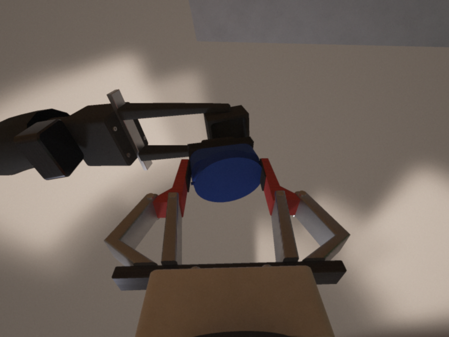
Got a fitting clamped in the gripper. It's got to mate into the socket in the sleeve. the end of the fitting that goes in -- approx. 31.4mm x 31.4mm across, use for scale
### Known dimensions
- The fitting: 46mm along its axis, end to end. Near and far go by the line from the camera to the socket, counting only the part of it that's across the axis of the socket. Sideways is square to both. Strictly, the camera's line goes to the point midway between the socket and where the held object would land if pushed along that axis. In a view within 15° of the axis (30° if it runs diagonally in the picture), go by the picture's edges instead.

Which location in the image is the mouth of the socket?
[230, 136]

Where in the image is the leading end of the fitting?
[217, 151]

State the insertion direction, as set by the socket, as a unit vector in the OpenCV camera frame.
[-0.24, -0.58, 0.78]

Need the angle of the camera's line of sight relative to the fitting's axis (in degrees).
34

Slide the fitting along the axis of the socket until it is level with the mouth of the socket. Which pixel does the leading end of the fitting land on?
[216, 147]

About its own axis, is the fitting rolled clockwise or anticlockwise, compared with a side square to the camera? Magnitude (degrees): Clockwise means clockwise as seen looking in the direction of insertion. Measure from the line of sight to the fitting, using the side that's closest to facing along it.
18 degrees clockwise

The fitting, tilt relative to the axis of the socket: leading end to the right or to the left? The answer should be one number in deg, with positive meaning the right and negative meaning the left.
0

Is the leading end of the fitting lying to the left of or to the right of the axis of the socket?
Left

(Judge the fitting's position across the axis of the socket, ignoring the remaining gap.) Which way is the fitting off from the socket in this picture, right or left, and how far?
Left, 18 mm

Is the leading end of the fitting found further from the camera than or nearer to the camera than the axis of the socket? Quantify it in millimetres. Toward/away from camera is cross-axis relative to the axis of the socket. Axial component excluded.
5 mm further

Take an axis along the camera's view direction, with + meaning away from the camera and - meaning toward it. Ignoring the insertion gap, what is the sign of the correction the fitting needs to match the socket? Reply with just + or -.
-

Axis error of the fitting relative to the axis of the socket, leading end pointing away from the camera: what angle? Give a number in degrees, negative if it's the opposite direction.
0

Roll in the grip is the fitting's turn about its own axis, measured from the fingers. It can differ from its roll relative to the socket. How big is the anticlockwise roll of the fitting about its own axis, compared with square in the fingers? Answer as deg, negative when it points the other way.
0

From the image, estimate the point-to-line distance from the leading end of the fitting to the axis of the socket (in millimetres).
18
